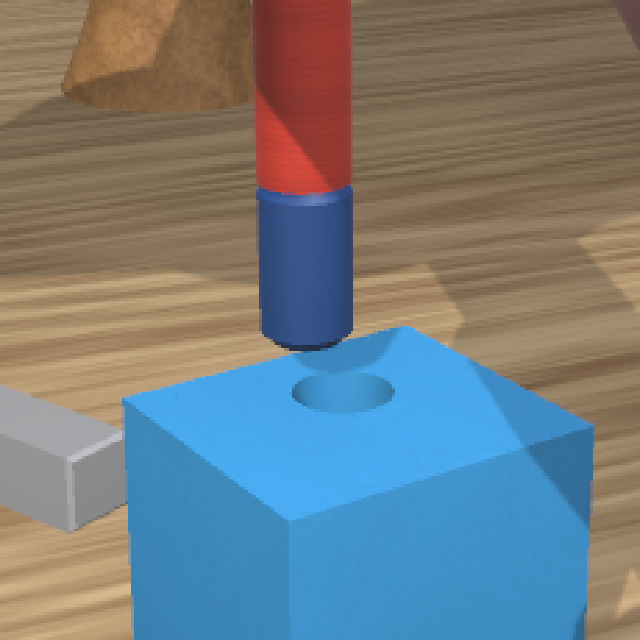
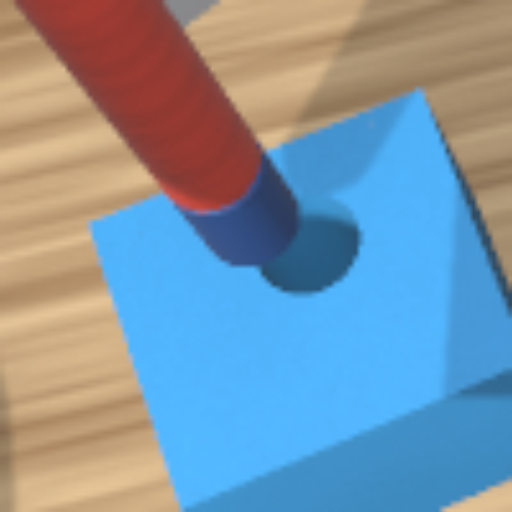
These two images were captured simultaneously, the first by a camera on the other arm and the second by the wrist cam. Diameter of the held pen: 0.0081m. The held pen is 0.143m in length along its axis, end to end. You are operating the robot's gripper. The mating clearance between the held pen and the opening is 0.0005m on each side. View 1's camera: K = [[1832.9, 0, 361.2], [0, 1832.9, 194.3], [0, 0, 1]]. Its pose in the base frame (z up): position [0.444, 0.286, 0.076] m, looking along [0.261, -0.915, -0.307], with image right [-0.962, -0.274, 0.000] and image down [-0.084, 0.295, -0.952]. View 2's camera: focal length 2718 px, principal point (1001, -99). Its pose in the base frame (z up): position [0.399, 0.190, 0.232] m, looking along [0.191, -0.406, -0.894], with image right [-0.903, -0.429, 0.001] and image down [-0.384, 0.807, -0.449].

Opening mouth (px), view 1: (343, 391)
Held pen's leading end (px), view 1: (307, 337)
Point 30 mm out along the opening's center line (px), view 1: (341, 57)
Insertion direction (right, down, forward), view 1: [0.00, 0.95, 0.31]
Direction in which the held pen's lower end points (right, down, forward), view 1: [0.01, 0.95, 0.31]
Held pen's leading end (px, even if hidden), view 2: (254, 225)
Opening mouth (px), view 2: (307, 244)
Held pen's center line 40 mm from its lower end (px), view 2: (112, 31)
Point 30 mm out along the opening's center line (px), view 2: (217, 111)
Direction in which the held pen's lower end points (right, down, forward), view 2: [0.01, 0.45, 0.89]
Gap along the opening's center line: 5.4 mm
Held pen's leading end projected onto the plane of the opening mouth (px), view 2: (270, 246)
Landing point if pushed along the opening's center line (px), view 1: (307, 395)
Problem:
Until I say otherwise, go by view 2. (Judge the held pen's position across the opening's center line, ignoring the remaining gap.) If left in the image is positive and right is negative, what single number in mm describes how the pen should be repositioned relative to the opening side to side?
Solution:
-3.1 mm
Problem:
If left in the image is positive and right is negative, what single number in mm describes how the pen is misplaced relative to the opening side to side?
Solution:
+3.1 mm
